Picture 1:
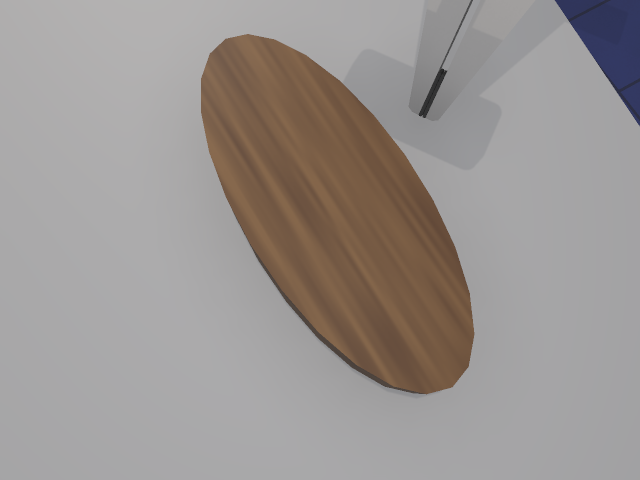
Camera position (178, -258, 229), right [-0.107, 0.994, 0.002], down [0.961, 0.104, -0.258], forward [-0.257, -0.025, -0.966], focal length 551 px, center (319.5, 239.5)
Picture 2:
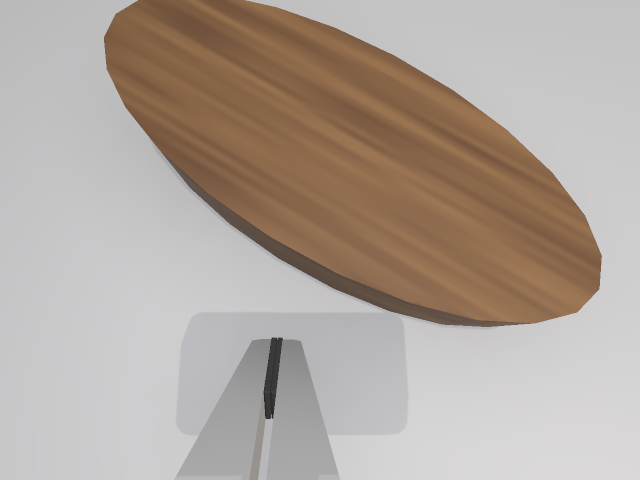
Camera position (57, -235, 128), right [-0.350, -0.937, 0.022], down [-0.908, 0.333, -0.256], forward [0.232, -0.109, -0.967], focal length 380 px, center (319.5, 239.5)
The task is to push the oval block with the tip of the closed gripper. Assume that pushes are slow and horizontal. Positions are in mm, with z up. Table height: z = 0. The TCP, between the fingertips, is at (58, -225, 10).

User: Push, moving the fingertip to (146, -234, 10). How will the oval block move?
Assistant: It slides, and turns clockwise by about 25° (seen from above).

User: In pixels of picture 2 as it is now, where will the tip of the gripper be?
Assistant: (222, 98)

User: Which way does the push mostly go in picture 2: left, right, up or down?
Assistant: up

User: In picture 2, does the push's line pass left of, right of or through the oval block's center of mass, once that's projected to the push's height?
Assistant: Left of it
